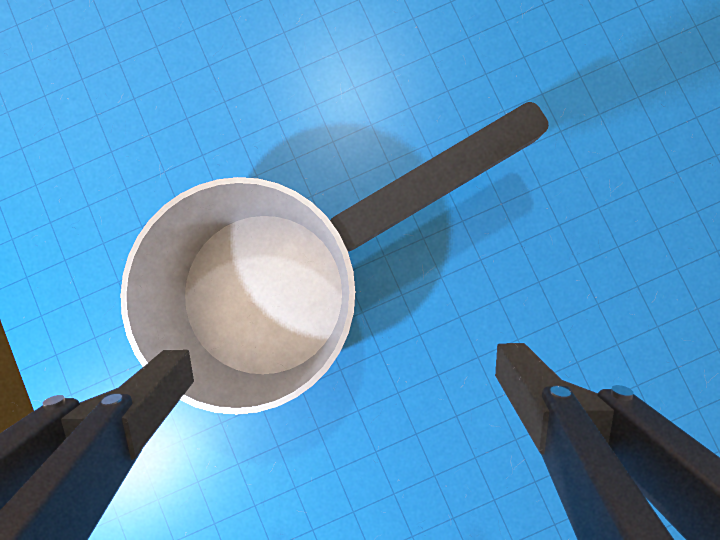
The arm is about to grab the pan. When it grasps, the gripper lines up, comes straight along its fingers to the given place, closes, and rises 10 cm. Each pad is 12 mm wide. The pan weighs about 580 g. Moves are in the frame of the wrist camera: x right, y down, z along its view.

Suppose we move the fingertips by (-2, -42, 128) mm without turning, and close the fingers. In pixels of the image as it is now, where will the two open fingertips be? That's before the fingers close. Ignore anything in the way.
(270, 255) and (426, 251)

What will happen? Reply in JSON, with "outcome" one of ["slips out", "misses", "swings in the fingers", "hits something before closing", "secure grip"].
{"outcome": "swings in the fingers"}

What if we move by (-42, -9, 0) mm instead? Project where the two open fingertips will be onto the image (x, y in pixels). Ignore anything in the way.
(67, 338) and (369, 332)

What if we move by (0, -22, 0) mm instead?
(191, 301) and (496, 294)

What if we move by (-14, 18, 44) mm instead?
(200, 384) and (429, 380)

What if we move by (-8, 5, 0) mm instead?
(167, 381) and (471, 376)

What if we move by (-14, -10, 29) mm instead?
(185, 324) and (436, 319)

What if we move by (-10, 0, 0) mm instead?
(162, 366) and (466, 360)

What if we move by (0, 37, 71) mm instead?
(249, 406) and (449, 402)

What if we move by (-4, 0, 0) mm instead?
(178, 366) and (482, 360)
